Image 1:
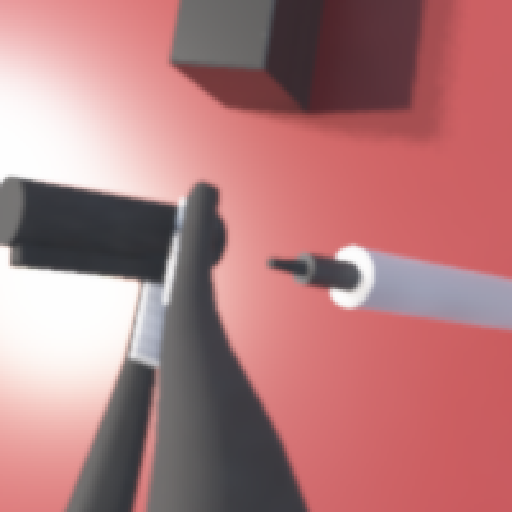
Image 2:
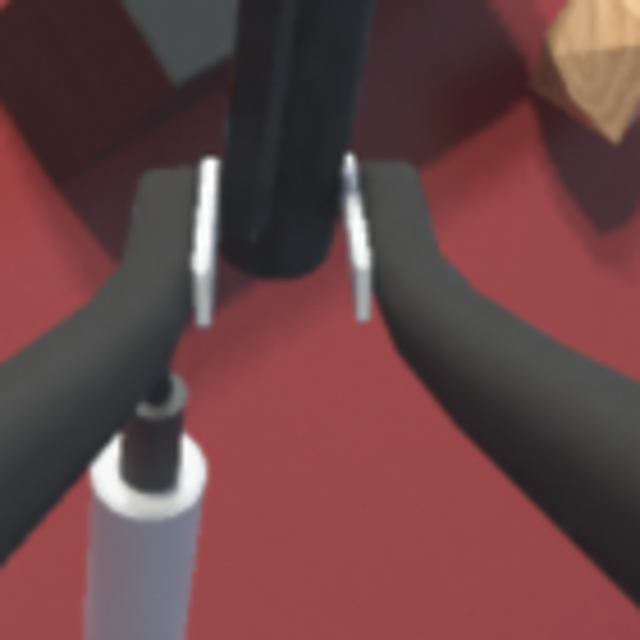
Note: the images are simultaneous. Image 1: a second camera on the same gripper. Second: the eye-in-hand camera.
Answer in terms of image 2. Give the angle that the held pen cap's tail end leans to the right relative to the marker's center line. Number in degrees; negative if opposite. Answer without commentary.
-1
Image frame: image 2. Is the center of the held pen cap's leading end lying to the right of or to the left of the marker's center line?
right
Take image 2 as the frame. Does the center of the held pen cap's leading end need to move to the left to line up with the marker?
yes
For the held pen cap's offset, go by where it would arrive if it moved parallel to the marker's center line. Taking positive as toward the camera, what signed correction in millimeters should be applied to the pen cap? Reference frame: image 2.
-6 mm
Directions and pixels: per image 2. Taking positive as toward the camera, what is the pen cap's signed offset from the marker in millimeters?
+6 mm
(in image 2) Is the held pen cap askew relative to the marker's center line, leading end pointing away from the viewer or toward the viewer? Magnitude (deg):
1 degree away
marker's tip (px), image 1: (269, 262)
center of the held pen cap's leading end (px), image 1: (208, 241)
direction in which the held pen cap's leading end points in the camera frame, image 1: [0.72, 0.17, 0.67]
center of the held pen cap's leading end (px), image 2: (273, 238)
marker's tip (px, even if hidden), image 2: (160, 338)
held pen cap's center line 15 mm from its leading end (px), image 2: (292, 99)
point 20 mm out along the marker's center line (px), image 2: (174, 180)
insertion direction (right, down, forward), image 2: [-0.11, 0.71, 0.70]
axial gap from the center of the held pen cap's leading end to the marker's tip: 21 mm
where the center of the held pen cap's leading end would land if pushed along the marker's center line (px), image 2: (248, 403)
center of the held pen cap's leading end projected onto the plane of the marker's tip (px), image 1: (311, 260)
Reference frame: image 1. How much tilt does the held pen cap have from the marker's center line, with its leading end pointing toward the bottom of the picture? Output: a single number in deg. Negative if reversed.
-1
